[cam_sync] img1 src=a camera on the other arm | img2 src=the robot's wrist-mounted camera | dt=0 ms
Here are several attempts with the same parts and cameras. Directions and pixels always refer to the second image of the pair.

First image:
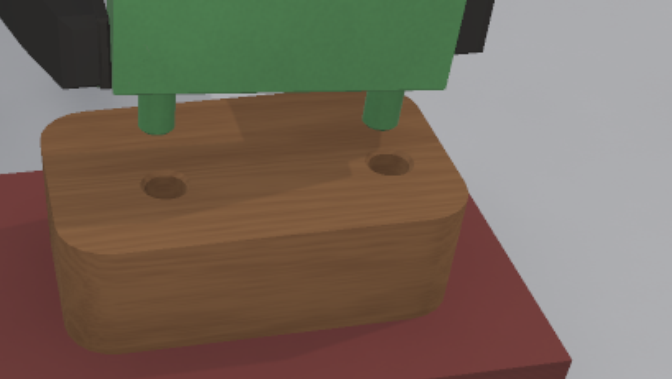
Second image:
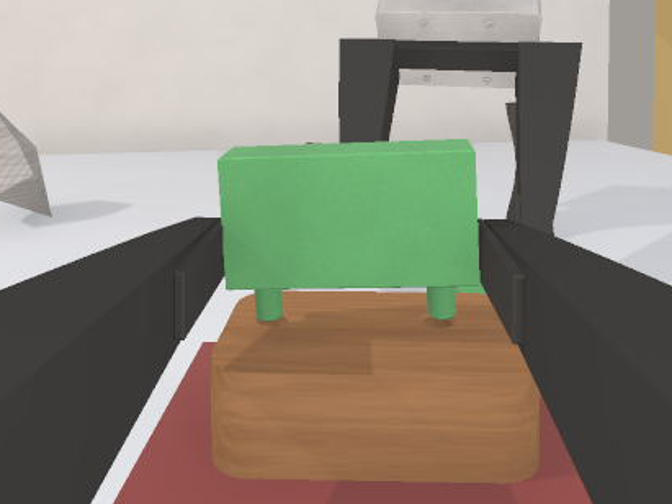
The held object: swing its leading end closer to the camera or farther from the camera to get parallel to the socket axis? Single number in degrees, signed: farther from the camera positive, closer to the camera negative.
-3
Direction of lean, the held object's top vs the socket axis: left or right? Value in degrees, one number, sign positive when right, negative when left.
-3

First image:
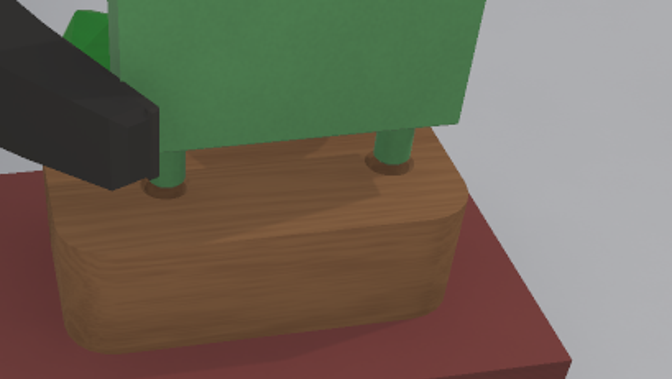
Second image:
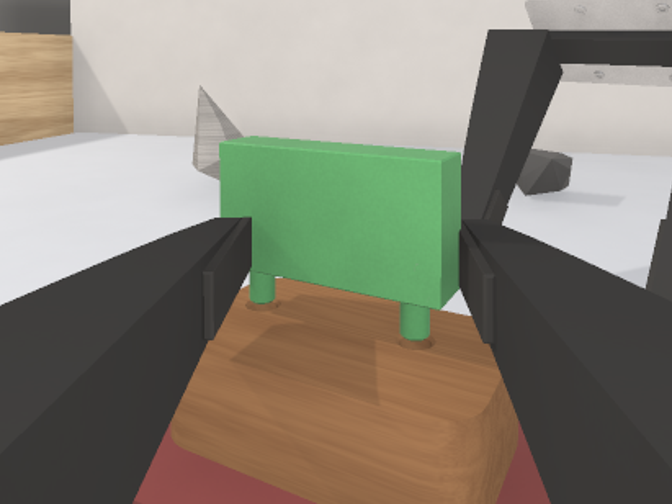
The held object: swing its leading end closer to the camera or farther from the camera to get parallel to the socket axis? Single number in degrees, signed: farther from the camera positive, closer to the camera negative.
0
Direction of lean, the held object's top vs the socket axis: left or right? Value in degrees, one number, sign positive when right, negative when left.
0

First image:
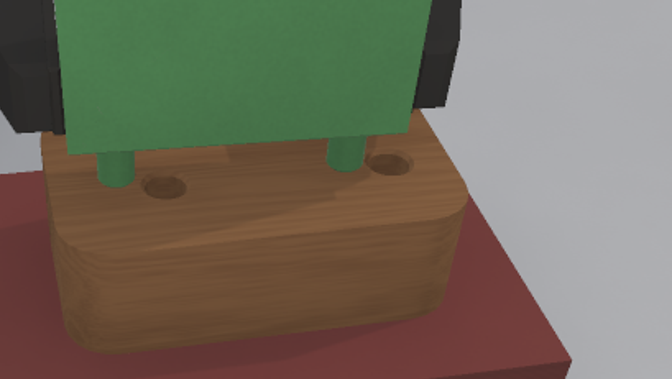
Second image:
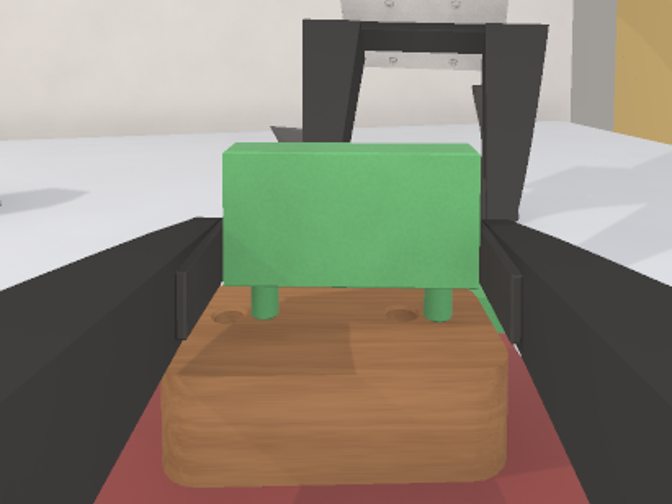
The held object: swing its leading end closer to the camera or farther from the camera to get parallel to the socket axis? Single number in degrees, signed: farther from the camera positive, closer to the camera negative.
0
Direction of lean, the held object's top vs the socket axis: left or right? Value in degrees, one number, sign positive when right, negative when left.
0
